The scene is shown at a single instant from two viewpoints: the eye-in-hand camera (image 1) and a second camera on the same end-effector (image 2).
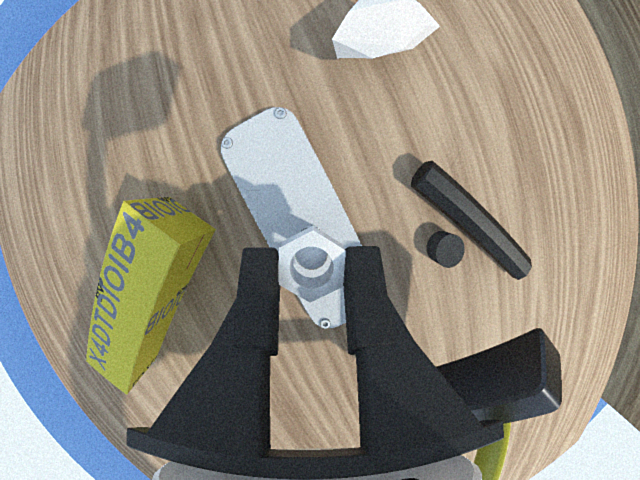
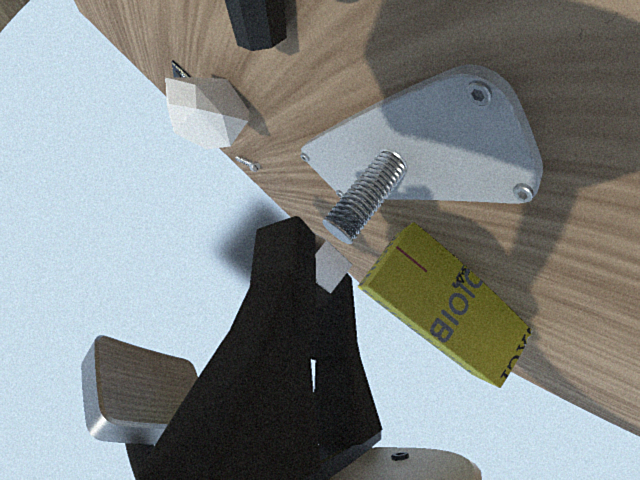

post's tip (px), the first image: (311, 254)
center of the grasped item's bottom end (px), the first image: (311, 258)
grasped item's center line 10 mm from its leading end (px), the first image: (311, 267)
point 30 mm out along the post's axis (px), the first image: (311, 284)
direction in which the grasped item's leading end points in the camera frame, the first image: [-0.03, -0.19, 0.98]
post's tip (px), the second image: (336, 232)
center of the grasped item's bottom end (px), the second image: (325, 246)
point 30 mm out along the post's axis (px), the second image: (274, 308)
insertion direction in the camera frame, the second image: [0.62, -0.77, 0.16]
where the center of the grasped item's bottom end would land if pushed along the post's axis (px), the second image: (336, 233)
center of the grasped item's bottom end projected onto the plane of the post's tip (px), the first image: (311, 254)
